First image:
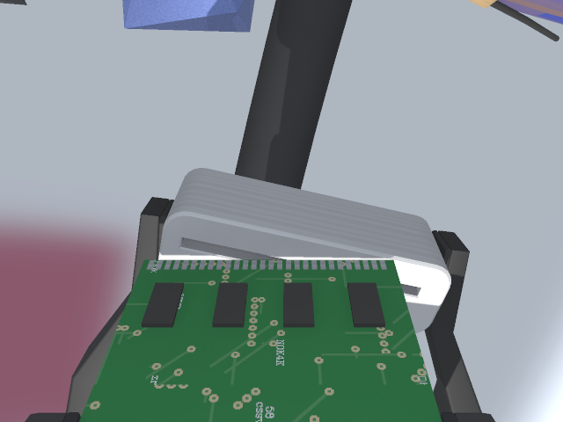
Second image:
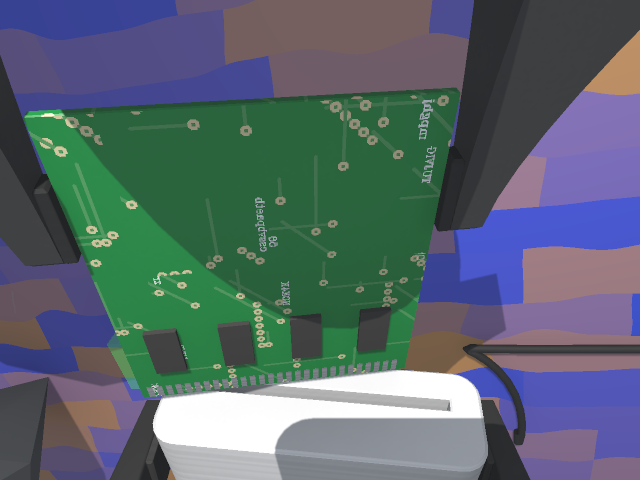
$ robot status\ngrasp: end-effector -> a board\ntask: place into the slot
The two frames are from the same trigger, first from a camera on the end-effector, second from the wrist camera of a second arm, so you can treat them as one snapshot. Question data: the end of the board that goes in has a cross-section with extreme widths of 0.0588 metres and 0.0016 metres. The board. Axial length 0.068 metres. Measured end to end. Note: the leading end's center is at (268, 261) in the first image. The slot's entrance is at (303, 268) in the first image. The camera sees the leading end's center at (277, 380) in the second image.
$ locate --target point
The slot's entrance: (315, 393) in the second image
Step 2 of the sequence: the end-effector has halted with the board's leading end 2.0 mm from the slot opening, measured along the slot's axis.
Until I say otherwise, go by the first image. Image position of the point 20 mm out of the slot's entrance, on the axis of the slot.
(304, 324)

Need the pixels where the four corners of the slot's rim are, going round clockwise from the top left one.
(182, 238), (421, 288), (417, 296), (180, 247)

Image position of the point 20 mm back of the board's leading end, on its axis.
(266, 320)

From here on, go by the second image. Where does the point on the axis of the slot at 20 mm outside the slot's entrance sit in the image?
(313, 336)

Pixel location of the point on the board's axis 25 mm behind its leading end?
(270, 307)

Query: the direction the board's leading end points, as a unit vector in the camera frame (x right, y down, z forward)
[0.00, 0.75, 0.66]

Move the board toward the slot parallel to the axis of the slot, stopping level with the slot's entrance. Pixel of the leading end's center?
(278, 385)

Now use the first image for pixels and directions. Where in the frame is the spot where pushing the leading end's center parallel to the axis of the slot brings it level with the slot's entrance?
(269, 257)

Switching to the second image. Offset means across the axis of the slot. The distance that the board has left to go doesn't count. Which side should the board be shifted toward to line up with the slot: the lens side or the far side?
the lens side

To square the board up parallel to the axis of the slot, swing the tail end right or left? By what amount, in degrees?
1° left

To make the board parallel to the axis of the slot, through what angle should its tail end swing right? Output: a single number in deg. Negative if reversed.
-1

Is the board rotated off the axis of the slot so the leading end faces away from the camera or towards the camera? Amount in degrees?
1° away

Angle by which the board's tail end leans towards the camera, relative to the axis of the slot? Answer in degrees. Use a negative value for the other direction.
1

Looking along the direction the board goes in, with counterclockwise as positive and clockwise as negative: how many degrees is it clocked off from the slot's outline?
14°

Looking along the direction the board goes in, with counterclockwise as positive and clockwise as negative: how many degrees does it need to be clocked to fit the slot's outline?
-14°
